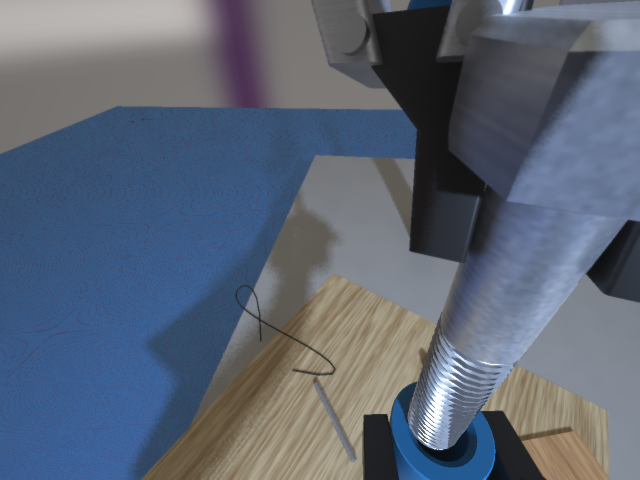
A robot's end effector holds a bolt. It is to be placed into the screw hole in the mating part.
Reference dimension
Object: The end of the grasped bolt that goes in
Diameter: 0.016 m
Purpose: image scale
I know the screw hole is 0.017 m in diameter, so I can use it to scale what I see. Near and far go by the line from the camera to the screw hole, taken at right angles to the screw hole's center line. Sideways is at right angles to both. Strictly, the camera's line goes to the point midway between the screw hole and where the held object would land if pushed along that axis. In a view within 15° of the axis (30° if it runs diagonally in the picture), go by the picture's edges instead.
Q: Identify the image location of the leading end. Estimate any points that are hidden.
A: (432, 421)
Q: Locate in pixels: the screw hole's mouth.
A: (440, 427)
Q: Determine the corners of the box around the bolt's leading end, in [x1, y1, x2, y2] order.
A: [408, 397, 456, 448]
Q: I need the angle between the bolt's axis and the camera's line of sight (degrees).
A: 22.5
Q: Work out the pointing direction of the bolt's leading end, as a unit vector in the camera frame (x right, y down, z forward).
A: [0.06, 0.76, 0.64]
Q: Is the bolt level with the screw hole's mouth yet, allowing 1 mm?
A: Yes
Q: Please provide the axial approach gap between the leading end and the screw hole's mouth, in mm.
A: 1
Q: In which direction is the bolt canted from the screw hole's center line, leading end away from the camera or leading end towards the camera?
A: Away
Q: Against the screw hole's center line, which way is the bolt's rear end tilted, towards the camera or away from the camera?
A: Towards
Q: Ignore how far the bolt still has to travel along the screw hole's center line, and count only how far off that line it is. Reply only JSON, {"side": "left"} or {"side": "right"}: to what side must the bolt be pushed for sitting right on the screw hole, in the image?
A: {"side": "right"}
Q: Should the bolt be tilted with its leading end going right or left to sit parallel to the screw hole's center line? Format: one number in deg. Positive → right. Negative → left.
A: 2.4
